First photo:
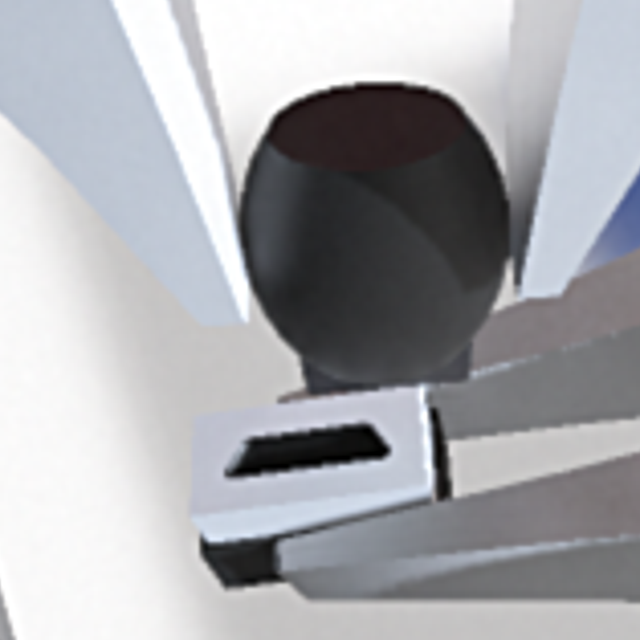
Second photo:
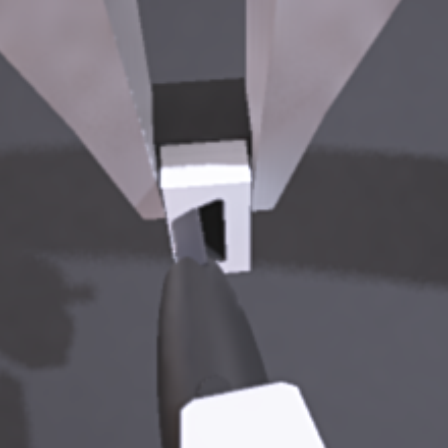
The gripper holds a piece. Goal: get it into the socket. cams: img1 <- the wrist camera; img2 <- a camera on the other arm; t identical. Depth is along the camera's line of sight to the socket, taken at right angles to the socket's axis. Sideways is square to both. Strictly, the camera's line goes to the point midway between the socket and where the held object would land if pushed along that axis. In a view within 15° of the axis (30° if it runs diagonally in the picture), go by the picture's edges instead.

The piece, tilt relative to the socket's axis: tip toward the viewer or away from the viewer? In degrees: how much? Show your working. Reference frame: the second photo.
Tip at (188, 249)
20 mm back along its center line: (205, 347)
If it were straight, that would be at (194, 355)
The difference has a component of 5.5 px toward the viewer
At about 2.38 px/mm, that's 5.5 / 2.38 = 2.3 mm
Its back end leans asin(2.3 / 20) = 7° that way, so its tip points away from the viewer
=> 7° away
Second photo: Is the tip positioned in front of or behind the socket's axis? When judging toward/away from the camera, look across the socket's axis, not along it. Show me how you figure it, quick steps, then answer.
The second photo: tip at (188, 249), socket at (210, 233)
The first photo: tip at (388, 374), socket at (307, 449)
Let g be the gap along the axis, d the offset away from the second photo's camera, and s the offset to the right in the second photo
s ≈ -4.4 mm
In the second photo it looks 2.5 mm out along the axis: 0.85 g + 0.53 d + 0.01 s = 2.5
In the first photo it looks 14.8 mm across the axis (right is positive): -0.93 d - 0.38 s = 14.8
Solving: g = 11.8 mm, d = -14.1 mm
=> In front
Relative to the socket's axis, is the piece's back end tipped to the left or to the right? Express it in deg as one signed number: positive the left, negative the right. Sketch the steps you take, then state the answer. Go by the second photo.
Tip at (188, 249)
20 mm back along its center line: (205, 347)
If it were straight, that would be at (194, 355)
The difference has a component of 11.8 px to the right
At about 6.22 px/mm, that's 11.8 / 6.22 = 1.9 mm
Its back end leans asin(1.9 / 20) = 5° that way, so its tip points to the left
=> -5
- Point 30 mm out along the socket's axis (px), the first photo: (259, 348)
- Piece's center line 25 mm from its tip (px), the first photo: (381, 292)
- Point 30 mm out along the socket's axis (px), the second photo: (221, 372)
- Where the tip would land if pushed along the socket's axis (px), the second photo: (185, 196)
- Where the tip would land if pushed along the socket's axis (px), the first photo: (400, 412)
